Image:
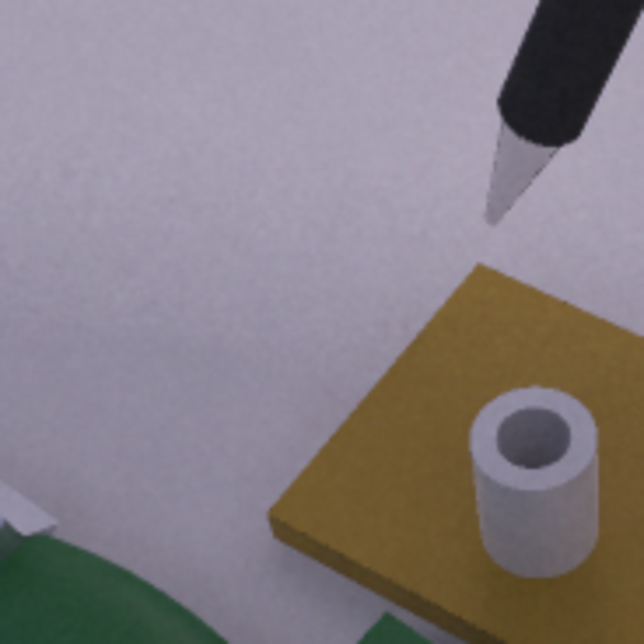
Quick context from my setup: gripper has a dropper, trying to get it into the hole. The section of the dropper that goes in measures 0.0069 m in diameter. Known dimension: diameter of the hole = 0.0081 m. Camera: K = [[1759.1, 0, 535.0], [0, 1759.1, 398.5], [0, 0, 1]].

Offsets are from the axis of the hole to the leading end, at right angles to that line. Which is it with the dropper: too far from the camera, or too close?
Too far from the camera, 11.7 mm.
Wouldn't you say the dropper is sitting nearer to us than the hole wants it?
No
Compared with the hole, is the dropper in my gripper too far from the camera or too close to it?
It's too far from the camera.
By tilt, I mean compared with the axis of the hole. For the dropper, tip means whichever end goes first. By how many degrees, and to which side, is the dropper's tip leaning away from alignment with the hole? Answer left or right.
20 degrees, left
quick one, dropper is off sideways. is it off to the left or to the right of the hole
to the left
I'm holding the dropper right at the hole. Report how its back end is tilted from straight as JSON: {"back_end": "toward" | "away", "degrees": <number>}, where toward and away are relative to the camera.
{"back_end": "toward", "degrees": 4}
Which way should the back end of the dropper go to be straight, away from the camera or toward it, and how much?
Away from the camera, 4 degrees.
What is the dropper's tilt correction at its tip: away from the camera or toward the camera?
The tip needs 4° toward the camera.
